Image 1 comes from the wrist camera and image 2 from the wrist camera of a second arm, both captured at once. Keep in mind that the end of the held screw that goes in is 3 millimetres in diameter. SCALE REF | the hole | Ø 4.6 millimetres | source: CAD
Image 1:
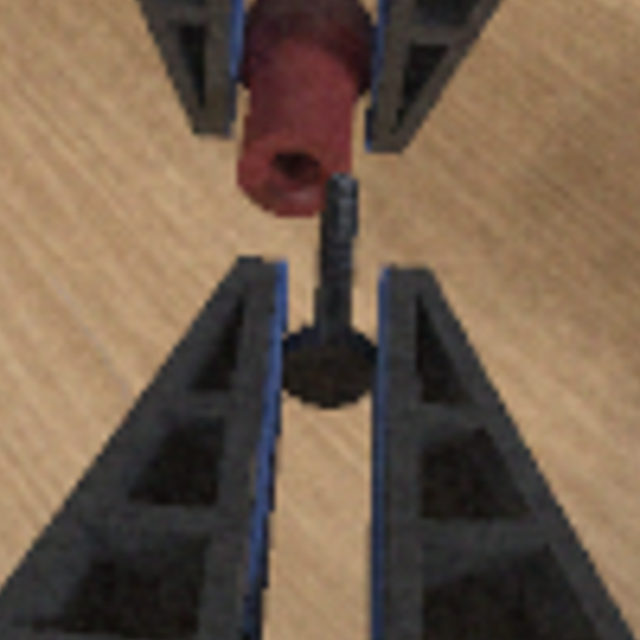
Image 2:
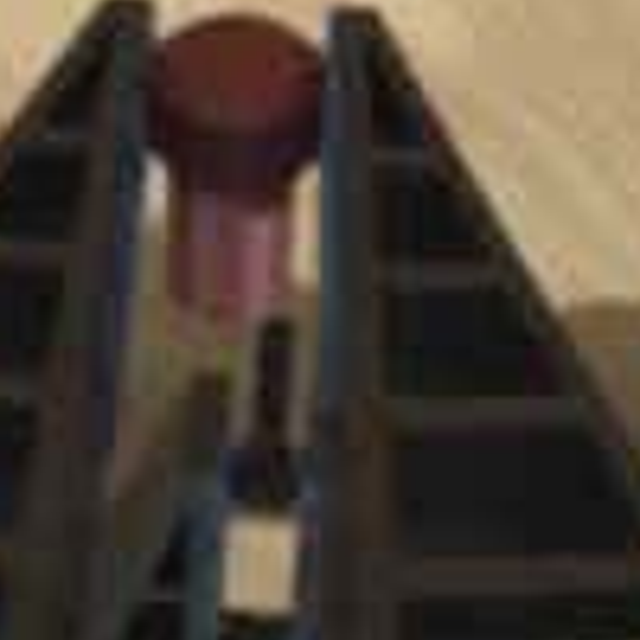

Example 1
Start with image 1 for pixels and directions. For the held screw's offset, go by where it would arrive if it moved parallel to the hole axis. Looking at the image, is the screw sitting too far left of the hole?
No

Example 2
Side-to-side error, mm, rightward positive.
4 mm

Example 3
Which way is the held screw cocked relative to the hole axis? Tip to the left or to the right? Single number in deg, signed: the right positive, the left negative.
0

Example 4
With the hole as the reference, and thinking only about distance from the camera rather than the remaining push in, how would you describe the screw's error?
Closer to the camera than the target

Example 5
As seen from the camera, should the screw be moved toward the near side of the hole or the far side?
far
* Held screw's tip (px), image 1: (342, 185)
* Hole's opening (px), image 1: (293, 176)
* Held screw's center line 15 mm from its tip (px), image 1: (332, 309)
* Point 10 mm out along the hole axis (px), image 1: (284, 254)
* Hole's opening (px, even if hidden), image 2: (227, 281)
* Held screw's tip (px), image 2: (277, 328)
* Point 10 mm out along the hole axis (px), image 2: (224, 359)
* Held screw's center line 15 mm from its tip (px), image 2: (268, 436)
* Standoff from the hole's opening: 3 mm
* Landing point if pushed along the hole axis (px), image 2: (279, 303)
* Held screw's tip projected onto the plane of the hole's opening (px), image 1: (343, 162)
